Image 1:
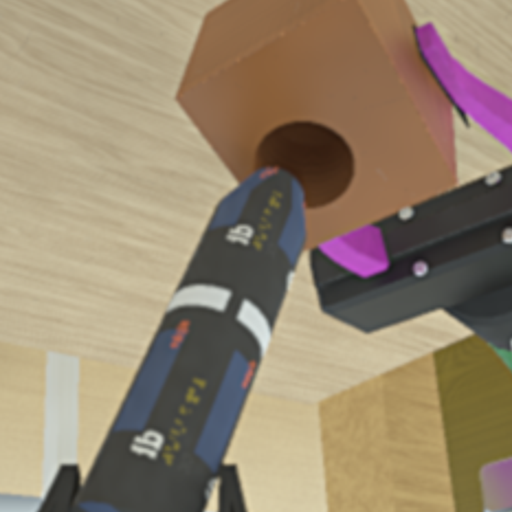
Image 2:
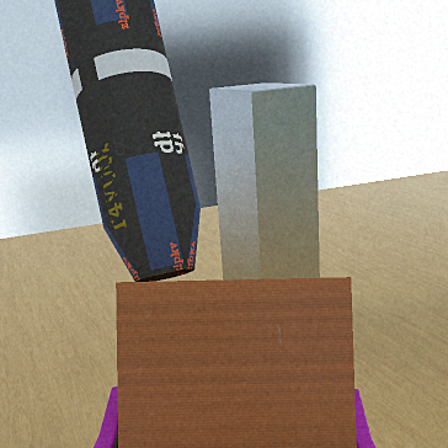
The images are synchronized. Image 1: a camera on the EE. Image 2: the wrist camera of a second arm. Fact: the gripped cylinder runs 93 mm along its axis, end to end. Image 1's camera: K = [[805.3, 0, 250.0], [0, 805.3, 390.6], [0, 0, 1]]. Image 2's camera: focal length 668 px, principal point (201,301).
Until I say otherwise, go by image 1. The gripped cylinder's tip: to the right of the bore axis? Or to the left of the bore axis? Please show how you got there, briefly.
Tip at (275,190), bore at (303,167)
Gap along the axis ≈ 2.8 mm
Pushed straight in, it lands at (276,183)
Its miss has a component of 24.2 px to the left
Scale that way ≈ 4.21 px/mm
Offset = 24.2 / 4.21 = 5.7 mm
So: left
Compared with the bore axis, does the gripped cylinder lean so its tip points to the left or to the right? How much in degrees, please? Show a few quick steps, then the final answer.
Tip at (275,190)
50 mm back along its center line: (207,349)
If it were straight, that would be at (248,339)
The difference has a component of 39.6 px to the left
At about 4.97 px/mm, that's 39.6 / 4.97 = 8.0 mm
Its back end leans asin(8.0 / 50) = 9° that way, so its tip points to the right
So: right, 9°
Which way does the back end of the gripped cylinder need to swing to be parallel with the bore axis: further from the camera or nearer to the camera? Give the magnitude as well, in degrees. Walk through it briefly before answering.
If it were straight, the gripped cylinder would be seen about 36° from end-on
It's seen about 43° from end-on
Its back end leans 43 - 36 = 7° further from the camera, so its tip points nearer to the camera
So: nearer, 7°
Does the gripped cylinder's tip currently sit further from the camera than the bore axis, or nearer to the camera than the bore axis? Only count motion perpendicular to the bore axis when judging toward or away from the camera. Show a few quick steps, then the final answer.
Image 1: tip at (275,190), bore at (303,167)
Image 2: tip at (165,276), bore at (201,288)
Let g be the gap along the axis, d the offset away from image 1's camera, and s the offset to the right in image 1
s ≈ -5.8 mm
In image 1 it looks 6.3 mm out along the axis: 0.55 g + 0.83 d + 0.02 s = 6.3
In image 2 it looks 2.9 mm out along the axis: 1.0 g + 0.05 d + 0.04 s = 2.9
Solving: g = 2.8 mm, d = 5.8 mm
So: further
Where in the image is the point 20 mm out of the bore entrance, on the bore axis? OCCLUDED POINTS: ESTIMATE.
(296,219)
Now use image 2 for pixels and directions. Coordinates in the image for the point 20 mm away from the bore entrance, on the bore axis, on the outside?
(199,200)
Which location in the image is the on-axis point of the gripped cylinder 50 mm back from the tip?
(118,63)
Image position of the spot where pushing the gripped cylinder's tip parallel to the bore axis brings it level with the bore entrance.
(165,288)
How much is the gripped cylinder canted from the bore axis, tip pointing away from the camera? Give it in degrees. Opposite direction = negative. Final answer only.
-1
